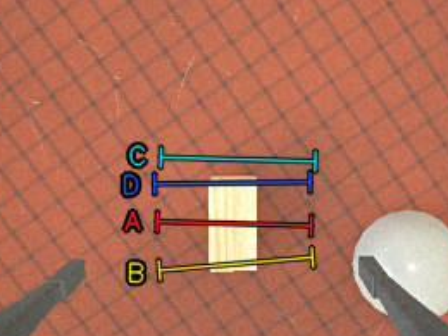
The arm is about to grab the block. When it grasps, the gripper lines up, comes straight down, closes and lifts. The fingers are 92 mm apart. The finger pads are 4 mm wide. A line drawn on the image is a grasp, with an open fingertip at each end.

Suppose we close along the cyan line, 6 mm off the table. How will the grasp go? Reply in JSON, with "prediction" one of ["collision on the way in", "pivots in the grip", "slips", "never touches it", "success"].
{"prediction": "never touches it"}
